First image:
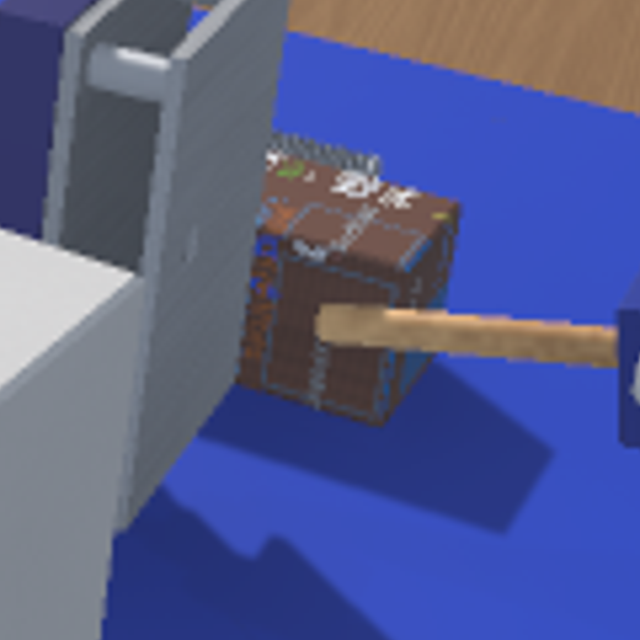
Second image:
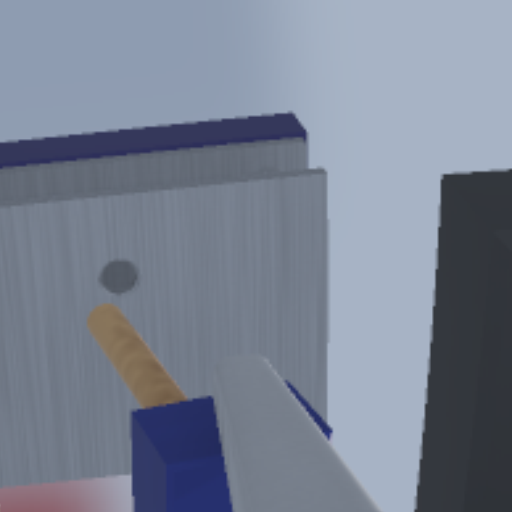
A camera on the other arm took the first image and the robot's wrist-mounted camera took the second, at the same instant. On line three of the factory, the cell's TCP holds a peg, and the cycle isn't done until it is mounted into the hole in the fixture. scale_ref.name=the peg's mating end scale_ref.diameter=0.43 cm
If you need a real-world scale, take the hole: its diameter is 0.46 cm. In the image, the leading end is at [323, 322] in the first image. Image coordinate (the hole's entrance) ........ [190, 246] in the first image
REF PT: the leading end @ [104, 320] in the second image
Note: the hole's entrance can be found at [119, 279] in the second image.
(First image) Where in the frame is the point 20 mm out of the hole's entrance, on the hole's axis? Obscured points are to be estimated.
[361, 292]
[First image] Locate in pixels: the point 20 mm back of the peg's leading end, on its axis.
[504, 338]
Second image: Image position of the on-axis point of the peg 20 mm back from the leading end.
[162, 400]
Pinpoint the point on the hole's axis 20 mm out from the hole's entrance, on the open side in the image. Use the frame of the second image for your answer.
[138, 352]
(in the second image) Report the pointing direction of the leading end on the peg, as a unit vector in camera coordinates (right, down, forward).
[-0.17, -0.36, 0.92]
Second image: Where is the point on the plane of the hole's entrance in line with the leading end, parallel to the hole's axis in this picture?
[91, 260]
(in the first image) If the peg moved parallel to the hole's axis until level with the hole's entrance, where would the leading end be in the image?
[178, 282]
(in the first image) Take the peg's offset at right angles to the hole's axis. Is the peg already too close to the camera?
Yes
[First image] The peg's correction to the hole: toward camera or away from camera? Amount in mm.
Away from camera, 1.1 mm.
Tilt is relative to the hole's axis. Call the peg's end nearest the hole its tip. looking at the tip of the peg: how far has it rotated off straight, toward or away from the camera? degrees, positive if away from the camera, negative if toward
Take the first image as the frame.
+6°
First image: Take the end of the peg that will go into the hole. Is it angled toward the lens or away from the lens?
Away from the lens
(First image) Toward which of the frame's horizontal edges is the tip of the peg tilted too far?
Toward the bottom edge
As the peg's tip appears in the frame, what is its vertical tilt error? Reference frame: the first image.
Tip tilted down
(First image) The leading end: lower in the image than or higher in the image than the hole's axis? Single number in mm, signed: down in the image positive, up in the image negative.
4.3
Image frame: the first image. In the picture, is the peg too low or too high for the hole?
It's too low in the picture.
